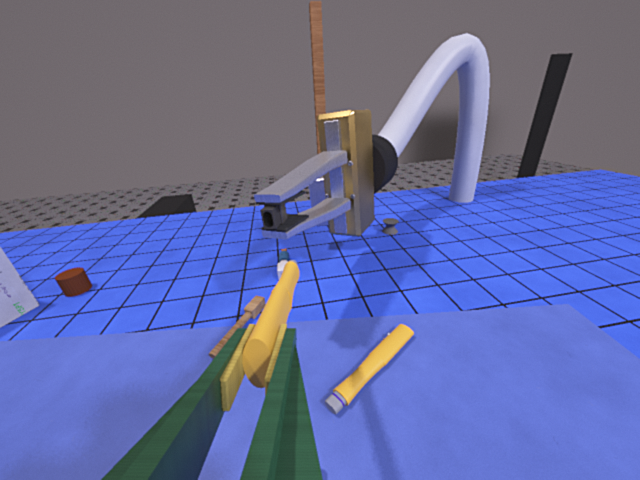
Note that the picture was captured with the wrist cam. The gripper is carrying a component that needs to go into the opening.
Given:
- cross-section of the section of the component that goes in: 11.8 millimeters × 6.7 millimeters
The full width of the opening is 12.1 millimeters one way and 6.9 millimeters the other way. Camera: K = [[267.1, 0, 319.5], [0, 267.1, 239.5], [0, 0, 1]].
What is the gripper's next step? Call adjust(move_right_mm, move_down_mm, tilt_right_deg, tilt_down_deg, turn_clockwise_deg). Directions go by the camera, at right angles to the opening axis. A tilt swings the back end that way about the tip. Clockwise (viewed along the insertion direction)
adjust(-22.5, -25.1, -9, 15, 0)
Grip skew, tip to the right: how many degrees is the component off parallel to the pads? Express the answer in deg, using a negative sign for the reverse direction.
0
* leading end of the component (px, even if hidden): (293, 268)
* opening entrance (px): (268, 219)
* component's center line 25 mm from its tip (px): (288, 280)
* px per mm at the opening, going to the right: 1.4
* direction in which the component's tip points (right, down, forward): [0.00, -0.17, 0.99]
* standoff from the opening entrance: 2.10 cm
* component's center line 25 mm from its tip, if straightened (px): (281, 290)
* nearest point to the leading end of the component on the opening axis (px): (256, 230)
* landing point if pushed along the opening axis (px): (300, 253)
